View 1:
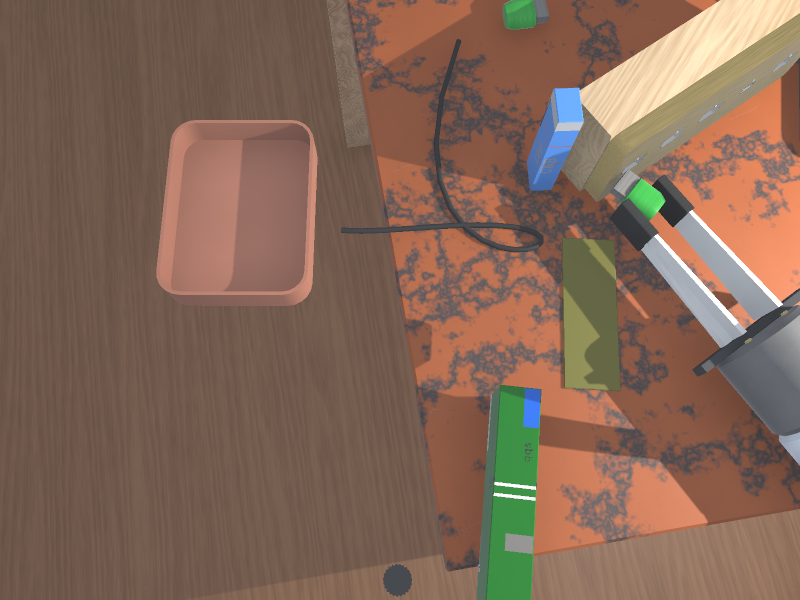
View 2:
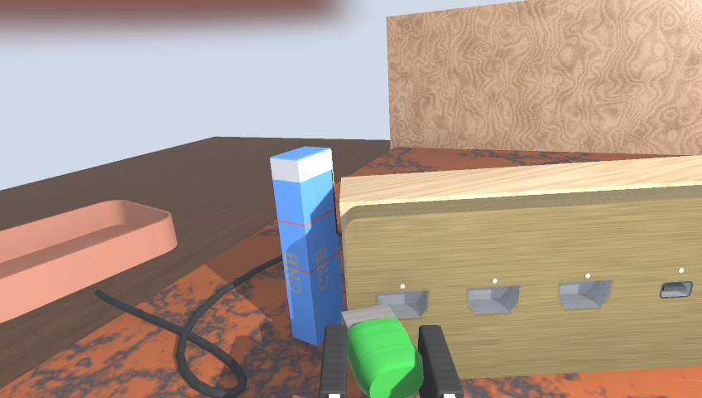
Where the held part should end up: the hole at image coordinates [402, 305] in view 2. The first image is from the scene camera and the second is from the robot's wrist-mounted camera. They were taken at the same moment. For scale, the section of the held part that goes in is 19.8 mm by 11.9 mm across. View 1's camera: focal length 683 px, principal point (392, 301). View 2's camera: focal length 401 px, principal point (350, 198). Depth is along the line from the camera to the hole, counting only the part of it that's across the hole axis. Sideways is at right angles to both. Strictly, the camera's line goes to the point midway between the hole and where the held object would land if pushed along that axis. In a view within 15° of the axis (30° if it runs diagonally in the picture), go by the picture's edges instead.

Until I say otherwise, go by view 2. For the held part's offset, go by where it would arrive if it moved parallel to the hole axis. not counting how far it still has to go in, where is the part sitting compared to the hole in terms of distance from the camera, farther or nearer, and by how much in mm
farther, 2.0 mm
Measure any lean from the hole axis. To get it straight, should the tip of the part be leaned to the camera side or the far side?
Lean it 6° to the far side.
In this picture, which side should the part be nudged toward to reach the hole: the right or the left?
It should be nudged toward the right.
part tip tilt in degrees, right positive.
-16
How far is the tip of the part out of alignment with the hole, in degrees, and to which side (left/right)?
16 degrees, left
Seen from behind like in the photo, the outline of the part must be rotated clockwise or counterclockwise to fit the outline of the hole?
counterclockwise
